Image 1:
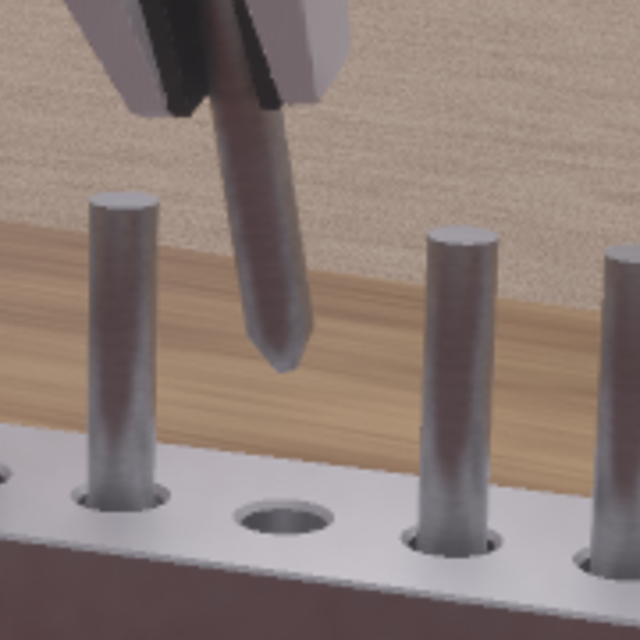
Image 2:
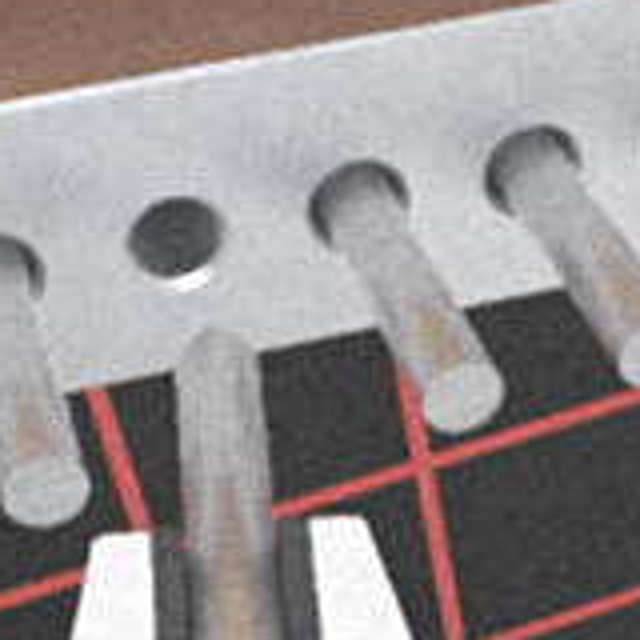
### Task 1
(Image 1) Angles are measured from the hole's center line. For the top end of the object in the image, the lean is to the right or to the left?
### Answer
left
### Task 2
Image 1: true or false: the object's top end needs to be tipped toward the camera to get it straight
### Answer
true
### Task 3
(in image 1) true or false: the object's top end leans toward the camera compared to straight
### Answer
false
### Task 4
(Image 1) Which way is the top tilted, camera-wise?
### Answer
Away from the camera.
